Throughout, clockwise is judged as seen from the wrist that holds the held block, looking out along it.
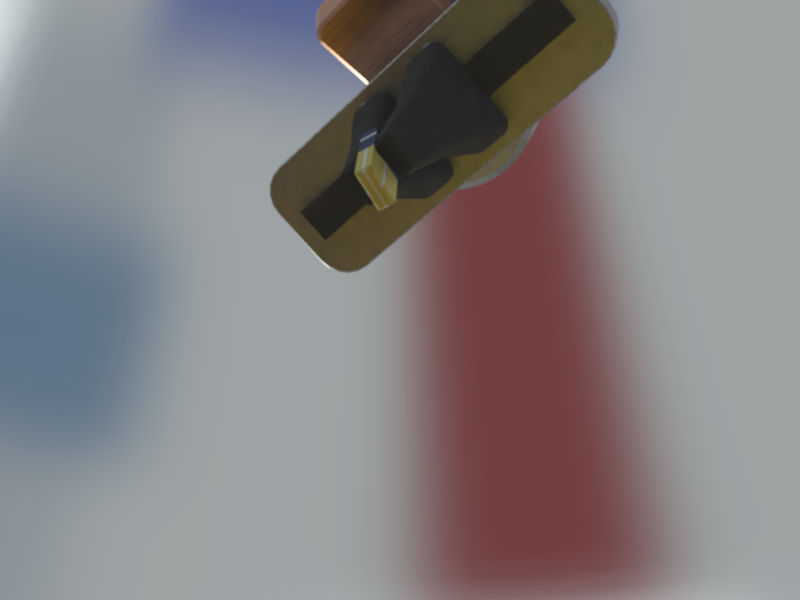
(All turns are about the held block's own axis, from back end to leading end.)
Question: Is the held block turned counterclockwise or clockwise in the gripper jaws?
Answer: Counterclockwise
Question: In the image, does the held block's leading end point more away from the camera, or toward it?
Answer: Toward
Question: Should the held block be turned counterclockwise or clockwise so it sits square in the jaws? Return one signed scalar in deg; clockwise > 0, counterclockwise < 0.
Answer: 14
